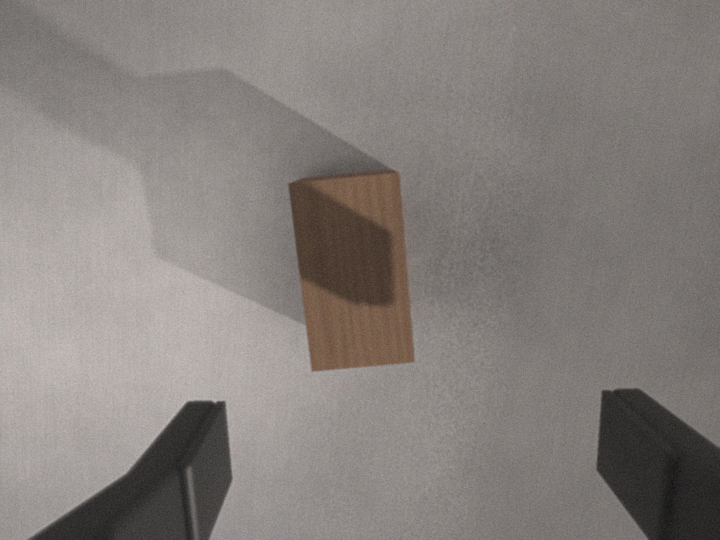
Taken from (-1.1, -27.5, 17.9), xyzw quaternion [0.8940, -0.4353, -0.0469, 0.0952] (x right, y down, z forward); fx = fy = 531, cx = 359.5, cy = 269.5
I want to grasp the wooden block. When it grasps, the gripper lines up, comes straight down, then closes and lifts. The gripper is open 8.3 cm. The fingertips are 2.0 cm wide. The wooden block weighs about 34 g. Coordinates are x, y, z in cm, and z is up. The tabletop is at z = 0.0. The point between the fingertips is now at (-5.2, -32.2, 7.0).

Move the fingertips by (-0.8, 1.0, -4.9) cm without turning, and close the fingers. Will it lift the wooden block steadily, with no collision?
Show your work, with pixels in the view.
Open fingertips: (226, 358) and (489, 351)
Their height above the table: 2.0 cm
Way in: clear.
The fingers overlap it by 1.4 cm from their tips.
Width at the pads: 2.9 cm
Once gripped, the pads press on it head-on.
Weight: about 34 g
Center of mass: (354, 263), 2.5 cm horizontally from the middle of where it's gripped
The pads can hold that.
Answer: Yes.

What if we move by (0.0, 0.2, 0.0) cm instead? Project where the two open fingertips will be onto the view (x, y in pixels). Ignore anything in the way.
(221, 434) and (590, 424)

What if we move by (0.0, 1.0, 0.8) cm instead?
(182, 435) and (581, 423)
